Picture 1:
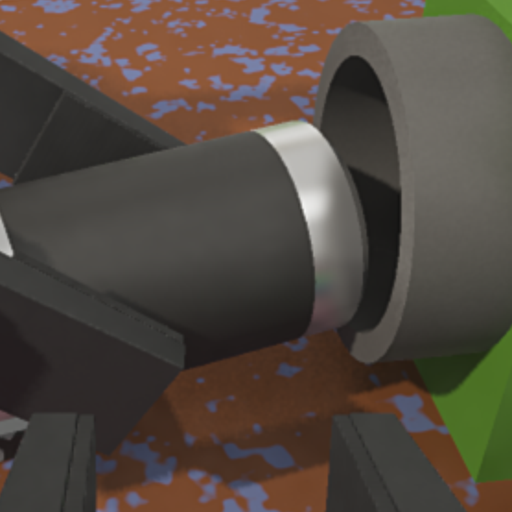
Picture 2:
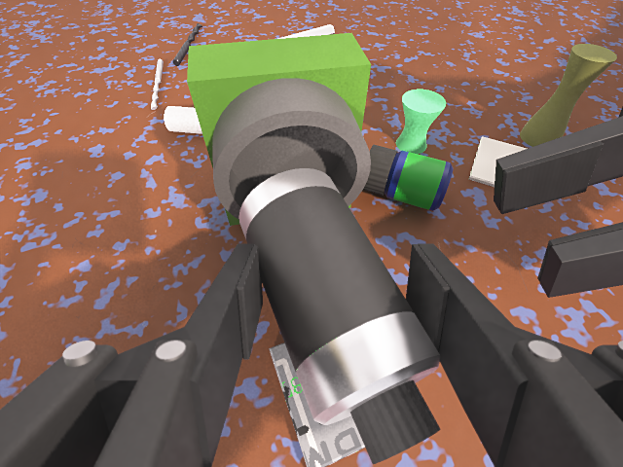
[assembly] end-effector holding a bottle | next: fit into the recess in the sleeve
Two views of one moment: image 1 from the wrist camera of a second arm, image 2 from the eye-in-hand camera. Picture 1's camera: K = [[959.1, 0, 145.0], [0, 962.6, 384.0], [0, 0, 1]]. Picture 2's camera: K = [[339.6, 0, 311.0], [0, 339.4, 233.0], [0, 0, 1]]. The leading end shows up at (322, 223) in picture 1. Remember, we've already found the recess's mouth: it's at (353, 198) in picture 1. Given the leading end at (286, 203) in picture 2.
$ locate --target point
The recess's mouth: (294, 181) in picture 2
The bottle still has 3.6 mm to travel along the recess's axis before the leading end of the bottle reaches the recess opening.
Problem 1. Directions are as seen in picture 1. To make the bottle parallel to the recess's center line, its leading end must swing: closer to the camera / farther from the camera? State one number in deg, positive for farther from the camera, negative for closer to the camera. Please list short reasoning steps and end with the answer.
If it were straight, the bottle would be seen about 74° from end-on
It's seen about 66° from end-on
Its tail end leans 74 - 66 = 8° closer to the camera, so its leading end points farther from the camera
So: -8
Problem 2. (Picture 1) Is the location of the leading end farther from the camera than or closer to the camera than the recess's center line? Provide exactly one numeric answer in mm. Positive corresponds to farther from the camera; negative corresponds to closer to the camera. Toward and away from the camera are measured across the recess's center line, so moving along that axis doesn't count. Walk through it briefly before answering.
Picture 1: leading end at (322, 223), recess at (353, 198)
Picture 2: leading end at (286, 203), recess at (294, 181)
Let g be the gap along the axis, d the offset away from picture 1's camera, and s the offset downward in picture 1
s ≈ 3.9 mm
In picture 1 it looks 5.6 mm out along the axis: 0.95 g + 0.3 d = 5.6
In picture 2 it looks -4.8 mm across the axis (right is positive): -0.9 d + 0.43 s = -4.8
Solving: g = 3.6 mm, d = 7.2 mm
So: 7.2
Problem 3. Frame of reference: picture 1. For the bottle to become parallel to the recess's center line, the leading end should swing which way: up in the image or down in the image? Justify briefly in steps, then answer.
Leading end at (322, 223)
30 mm back along its center line: (164, 264)
If it were straight, that would be at (155, 237)
The difference has a component of 26.5 px down in the image
At about 5.81 px/mm, that's 26.5 / 5.81 = 4.6 mm
Its tail end leans asin(4.6 / 30) = 9° that way, so its leading end points up in the image
So: down
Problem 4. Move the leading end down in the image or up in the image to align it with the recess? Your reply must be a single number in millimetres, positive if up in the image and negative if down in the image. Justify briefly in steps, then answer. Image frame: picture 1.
Leading end at (322, 223), recess at (353, 198)
Gap along the axis ≈ 3.6 mm
Pushed straight in, it lands at (342, 222)
Its miss has a component of 22.8 px down in the image
Scale that way ≈ 5.82 px/mm
Offset = 22.8 / 5.82 = 3.9 mm
So: 3.9
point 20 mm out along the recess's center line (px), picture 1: (238, 207)
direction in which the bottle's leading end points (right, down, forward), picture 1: [0.94, -0.26, 0.19]
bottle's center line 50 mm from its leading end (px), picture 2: (346, 325)
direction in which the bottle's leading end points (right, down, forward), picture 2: [-0.39, -0.76, 0.52]
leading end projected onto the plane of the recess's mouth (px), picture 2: (285, 196)
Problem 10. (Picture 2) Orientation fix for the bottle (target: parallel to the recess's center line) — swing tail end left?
yes
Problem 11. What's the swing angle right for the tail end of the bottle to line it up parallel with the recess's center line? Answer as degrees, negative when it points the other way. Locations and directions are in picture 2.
-11
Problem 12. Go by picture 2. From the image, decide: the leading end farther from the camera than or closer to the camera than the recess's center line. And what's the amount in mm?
farther, 6.7 mm
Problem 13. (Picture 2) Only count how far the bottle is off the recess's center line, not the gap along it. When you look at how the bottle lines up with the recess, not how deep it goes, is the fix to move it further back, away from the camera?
No
